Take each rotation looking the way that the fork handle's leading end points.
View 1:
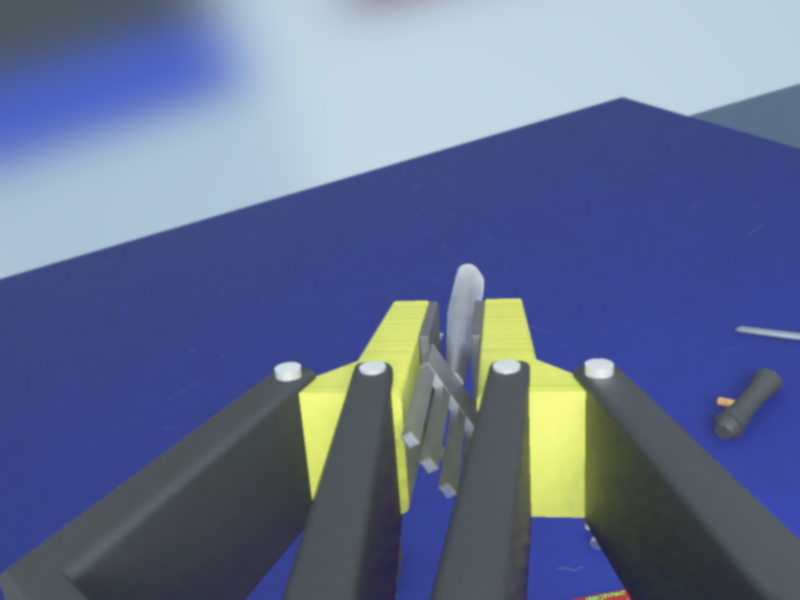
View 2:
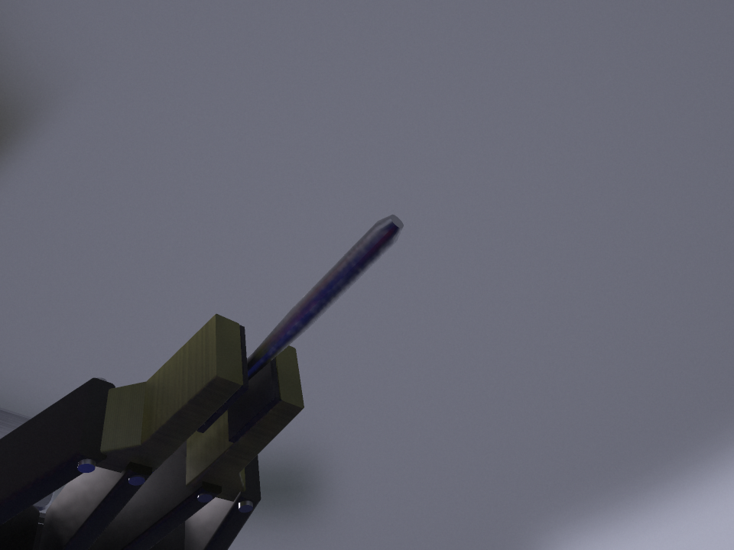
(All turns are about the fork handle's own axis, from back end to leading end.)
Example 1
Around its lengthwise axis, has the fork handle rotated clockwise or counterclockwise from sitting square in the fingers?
Counterclockwise
